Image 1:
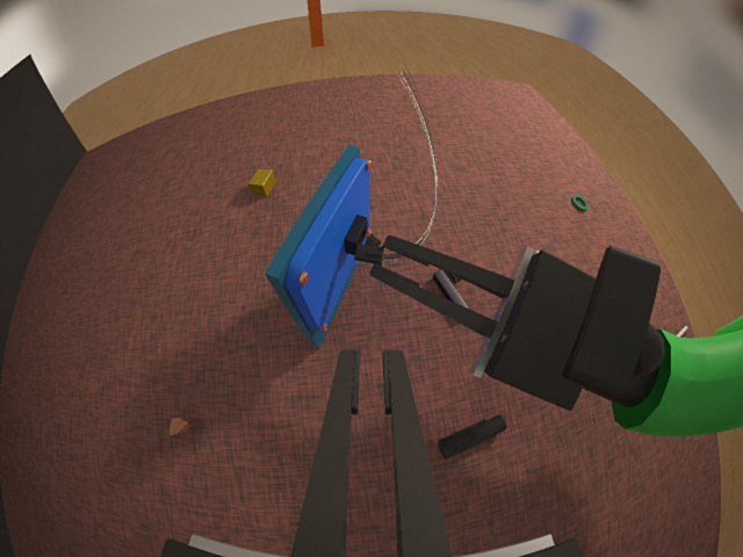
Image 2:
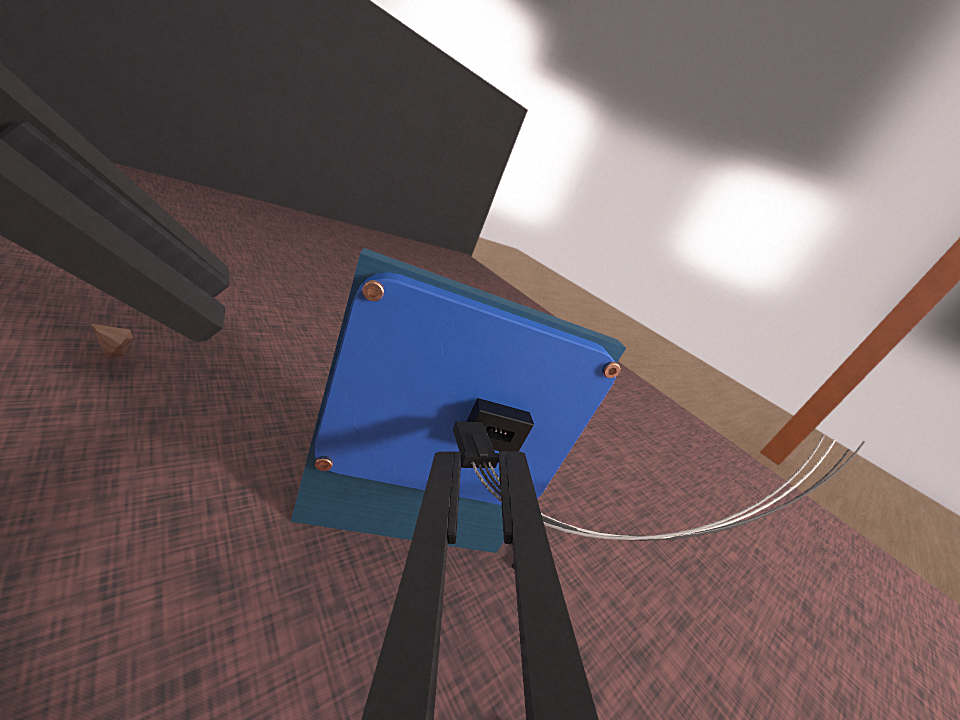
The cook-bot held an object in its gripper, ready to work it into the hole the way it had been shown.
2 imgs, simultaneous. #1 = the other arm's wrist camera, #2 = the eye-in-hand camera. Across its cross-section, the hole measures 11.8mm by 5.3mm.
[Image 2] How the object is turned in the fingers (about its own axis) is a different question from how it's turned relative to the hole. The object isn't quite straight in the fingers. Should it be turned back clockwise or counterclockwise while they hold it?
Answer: It should be turned back counterclockwise, 17.2 degrees.
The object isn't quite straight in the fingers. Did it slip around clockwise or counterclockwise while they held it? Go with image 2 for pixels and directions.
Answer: It slipped around clockwise, 17.2 degrees.
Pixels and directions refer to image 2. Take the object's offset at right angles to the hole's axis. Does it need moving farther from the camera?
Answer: Yes.
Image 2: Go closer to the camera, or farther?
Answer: Farther.
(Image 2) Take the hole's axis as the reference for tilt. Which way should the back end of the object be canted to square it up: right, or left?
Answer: It should be canted left.
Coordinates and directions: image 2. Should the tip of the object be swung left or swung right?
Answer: It should be swung right.
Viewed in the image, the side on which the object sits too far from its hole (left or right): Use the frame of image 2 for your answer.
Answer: Left
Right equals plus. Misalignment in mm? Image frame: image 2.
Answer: -11 mm
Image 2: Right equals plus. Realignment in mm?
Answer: 11 mm
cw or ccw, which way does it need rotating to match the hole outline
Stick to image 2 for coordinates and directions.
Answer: cw
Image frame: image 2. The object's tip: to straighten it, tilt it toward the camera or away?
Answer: Away, by 5.9°.
